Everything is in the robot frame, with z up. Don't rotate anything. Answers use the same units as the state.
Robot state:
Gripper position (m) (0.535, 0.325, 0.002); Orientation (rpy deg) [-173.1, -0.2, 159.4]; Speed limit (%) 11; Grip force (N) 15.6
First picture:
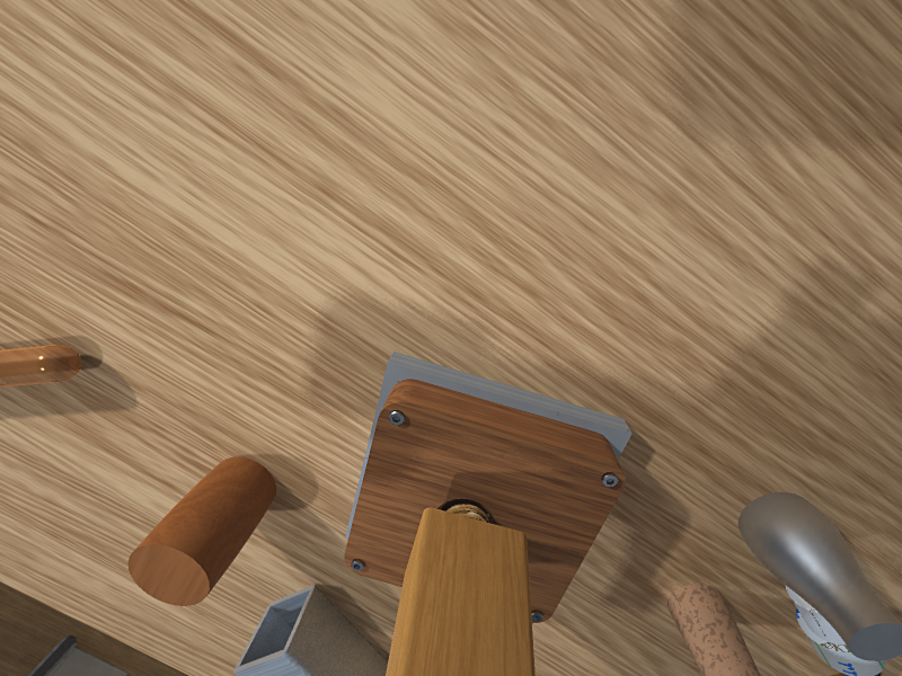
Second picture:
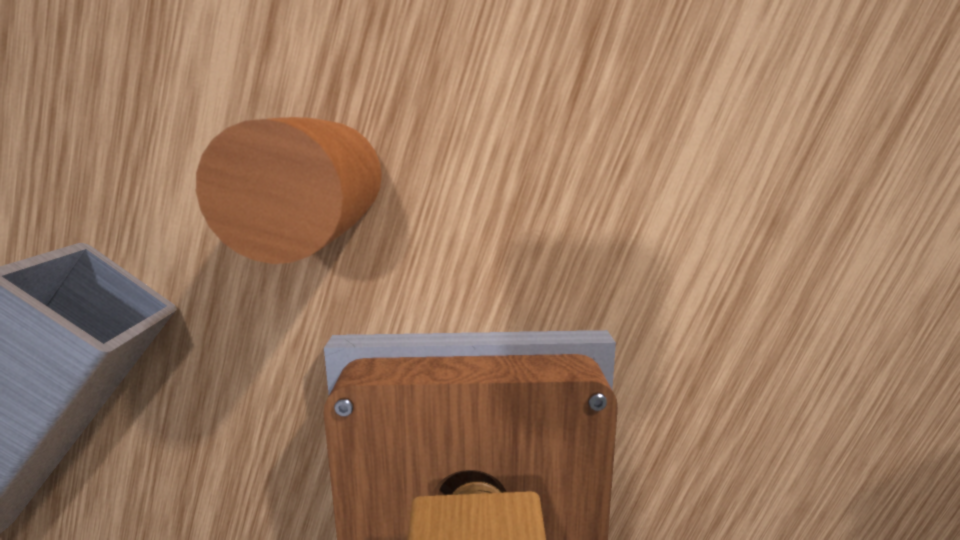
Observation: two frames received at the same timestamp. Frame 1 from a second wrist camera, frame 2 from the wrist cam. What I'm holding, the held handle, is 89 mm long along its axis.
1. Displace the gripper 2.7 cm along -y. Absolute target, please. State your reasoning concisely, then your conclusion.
Now at (0.535, 0.325, 0.002)
Move by (0.000, -0.027, 0.000)
x: 0.535 + 0.000 = 0.535
y: 0.325 - 0.027 = 0.298
z: 0.002 + 0.000 = 0.002
So: (0.535, 0.298, 0.002)
